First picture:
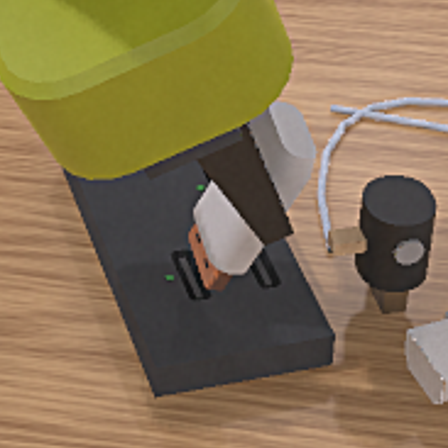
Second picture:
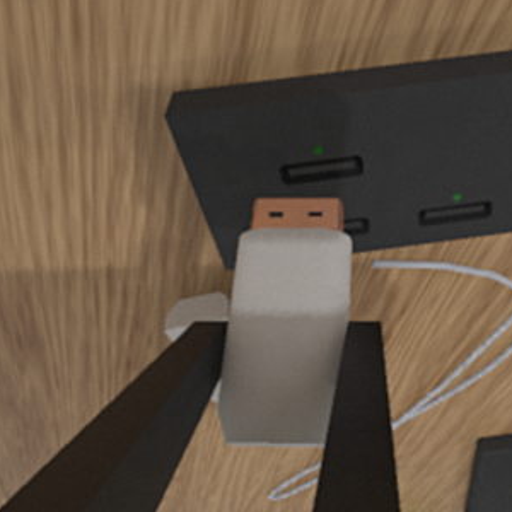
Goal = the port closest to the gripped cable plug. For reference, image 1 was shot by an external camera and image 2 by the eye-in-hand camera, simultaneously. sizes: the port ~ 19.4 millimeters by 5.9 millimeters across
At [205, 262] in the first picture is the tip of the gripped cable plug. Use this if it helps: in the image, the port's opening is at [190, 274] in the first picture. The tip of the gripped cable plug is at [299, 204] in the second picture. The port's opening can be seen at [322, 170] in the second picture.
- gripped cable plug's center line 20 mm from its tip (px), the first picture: [239, 210]
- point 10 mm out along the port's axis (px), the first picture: [192, 246]
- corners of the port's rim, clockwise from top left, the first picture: [169, 252], [190, 248], [213, 297], [191, 301]
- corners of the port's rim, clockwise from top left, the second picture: [277, 165], [362, 154], [364, 175], [282, 186]
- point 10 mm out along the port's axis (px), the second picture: [324, 197]
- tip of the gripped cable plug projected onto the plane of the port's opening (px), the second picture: [298, 179]
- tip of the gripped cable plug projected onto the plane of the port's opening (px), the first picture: [203, 288]
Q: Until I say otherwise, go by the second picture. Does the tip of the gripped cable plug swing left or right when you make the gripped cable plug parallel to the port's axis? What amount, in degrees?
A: 5.8° left
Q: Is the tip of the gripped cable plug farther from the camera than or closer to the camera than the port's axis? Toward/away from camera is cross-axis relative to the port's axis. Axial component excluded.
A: farther
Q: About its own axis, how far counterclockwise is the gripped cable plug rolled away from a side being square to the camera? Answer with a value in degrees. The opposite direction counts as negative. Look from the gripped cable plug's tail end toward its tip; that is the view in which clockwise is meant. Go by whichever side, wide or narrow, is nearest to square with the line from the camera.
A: +11.5
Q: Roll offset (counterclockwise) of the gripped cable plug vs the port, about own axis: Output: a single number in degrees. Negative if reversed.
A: -1.3
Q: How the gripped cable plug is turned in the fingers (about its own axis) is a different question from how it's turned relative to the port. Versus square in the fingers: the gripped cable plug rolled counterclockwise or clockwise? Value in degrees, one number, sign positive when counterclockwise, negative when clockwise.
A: 0.0
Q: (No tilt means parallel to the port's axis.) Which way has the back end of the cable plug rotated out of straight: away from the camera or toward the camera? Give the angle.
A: Away from the camera, 21.8°
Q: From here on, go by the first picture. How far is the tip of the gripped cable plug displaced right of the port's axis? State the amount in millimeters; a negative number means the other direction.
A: +3.5
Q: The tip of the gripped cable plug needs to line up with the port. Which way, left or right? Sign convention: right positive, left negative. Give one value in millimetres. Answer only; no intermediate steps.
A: -3.5
